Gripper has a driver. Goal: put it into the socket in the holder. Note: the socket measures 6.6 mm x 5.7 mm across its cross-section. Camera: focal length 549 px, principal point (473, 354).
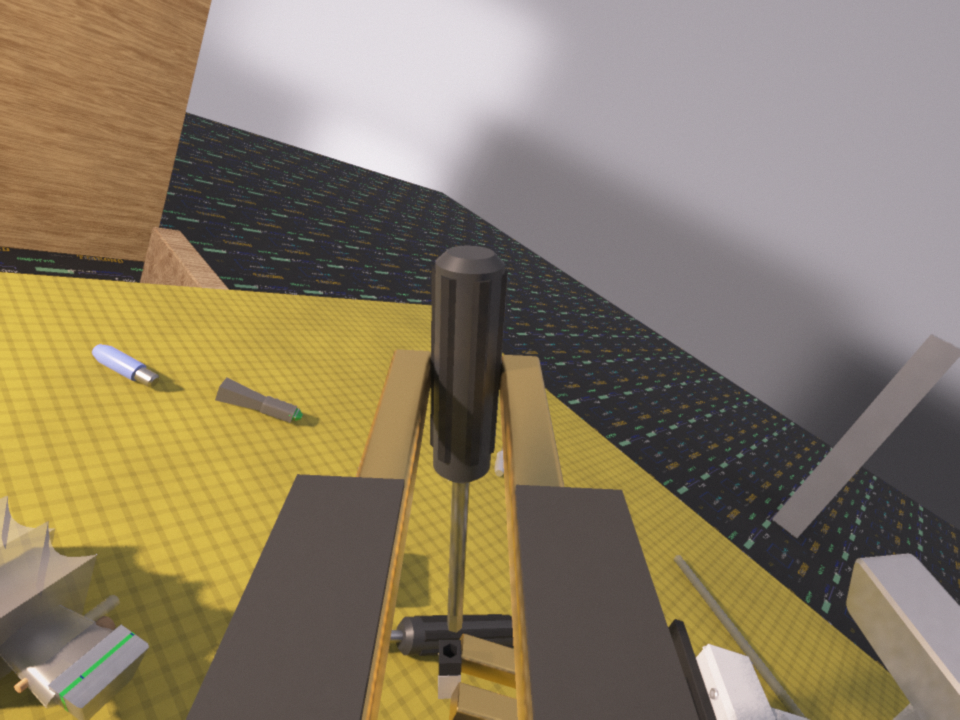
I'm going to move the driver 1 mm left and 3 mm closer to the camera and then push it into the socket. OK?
No. Twist the driver 12° clockwise, as seen from its rear end. Then make that move, and push it straight in.
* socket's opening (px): (450, 650)
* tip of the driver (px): (454, 626)
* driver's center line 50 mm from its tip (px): (458, 533)
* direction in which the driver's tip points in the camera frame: [-0.04, 0.89, 0.45]
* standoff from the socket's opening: 11 mm
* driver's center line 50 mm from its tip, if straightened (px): (458, 533)
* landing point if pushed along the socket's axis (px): (453, 645)
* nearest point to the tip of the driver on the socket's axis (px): (450, 632)
